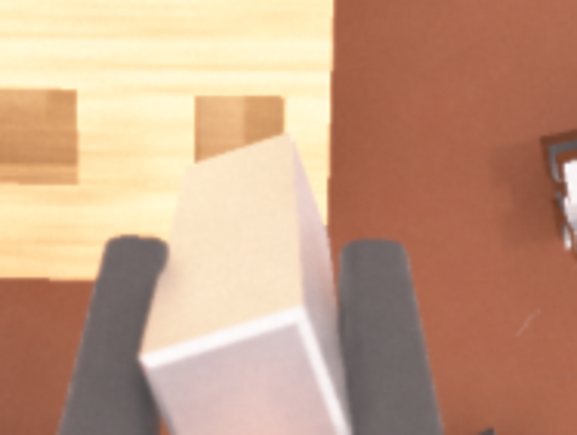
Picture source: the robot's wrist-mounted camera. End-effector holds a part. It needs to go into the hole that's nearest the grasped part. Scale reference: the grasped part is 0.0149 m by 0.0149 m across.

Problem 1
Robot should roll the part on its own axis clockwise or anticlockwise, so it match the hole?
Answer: clockwise
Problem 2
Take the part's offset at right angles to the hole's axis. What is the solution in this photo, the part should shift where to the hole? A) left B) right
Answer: A
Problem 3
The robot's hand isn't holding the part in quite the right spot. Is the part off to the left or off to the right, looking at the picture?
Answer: It's off to the right.
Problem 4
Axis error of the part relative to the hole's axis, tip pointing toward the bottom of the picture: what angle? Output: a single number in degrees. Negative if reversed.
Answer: -1
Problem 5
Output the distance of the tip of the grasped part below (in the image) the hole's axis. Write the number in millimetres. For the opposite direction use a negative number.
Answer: -3.9
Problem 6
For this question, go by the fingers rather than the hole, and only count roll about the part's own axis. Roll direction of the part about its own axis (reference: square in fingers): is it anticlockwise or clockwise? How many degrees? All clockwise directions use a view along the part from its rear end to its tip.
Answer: Anticlockwise, 20°
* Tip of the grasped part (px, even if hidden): (256, 198)
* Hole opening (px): (239, 140)
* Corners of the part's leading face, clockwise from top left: (193, 168), (287, 137), (319, 227), (226, 257)
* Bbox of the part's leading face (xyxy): [193, 137, 319, 257]
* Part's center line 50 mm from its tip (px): (251, 353)
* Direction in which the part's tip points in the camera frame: [0.03, -0.24, 0.97]
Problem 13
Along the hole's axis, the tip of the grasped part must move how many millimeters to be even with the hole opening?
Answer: Can't tell exactly when looking along the axis: roughly 30 to 53 mm. A look from the side would help.
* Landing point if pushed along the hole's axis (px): (259, 118)
